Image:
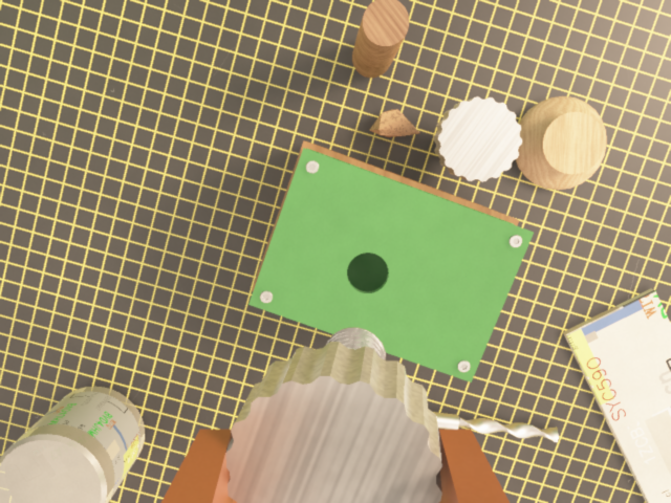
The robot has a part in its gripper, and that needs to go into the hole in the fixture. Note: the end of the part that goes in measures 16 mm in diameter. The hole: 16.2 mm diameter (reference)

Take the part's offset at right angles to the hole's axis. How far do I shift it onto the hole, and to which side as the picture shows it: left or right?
7.7 mm to the right
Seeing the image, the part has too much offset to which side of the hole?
The left
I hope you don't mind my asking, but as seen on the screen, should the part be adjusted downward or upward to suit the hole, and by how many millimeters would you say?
Upward, 4.1 mm
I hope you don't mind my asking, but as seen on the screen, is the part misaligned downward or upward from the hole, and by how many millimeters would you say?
Downward, 4.1 mm
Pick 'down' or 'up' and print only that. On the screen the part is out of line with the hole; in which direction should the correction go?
up
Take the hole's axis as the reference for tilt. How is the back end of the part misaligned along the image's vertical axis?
Tilted down
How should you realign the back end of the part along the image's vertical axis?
Tilt it up
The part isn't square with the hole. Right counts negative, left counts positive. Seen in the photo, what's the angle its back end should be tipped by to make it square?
-6°
